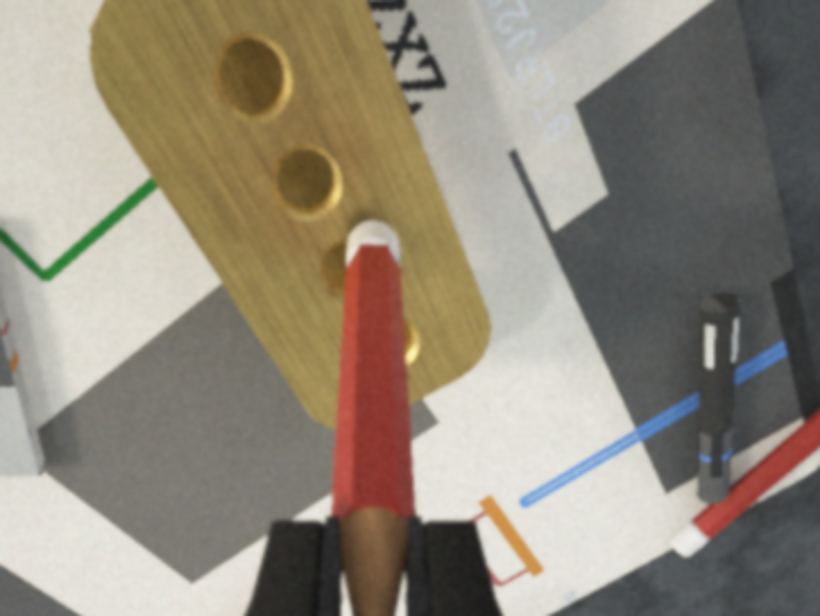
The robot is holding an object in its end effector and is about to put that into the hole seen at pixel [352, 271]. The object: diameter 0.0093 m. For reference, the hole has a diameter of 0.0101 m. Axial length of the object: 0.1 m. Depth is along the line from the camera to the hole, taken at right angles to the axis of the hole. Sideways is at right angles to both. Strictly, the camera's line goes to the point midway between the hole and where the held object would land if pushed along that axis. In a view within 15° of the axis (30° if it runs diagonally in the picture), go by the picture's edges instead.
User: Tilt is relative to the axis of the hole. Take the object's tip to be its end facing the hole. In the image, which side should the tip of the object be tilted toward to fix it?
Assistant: Left
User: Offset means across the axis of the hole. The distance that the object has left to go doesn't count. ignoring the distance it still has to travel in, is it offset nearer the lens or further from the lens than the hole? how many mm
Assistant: nearer the lens, 4 mm
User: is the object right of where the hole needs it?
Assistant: yes
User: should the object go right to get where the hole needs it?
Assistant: no
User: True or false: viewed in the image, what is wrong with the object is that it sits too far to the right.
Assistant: True
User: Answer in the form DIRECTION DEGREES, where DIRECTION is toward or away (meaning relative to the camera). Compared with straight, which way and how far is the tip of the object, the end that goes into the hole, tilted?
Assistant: away 4
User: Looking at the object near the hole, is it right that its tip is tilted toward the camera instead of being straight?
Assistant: No
